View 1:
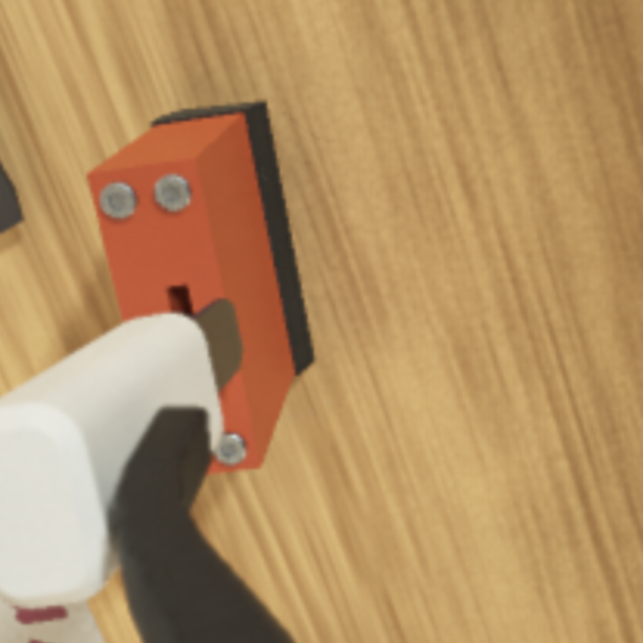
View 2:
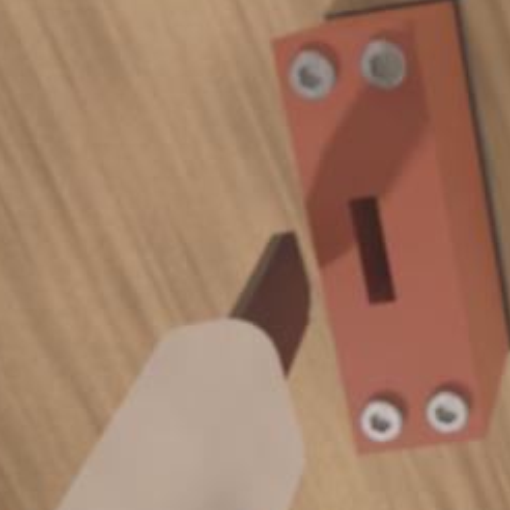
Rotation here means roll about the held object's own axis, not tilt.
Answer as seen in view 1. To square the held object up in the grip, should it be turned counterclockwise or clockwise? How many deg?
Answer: 9.8° clockwise
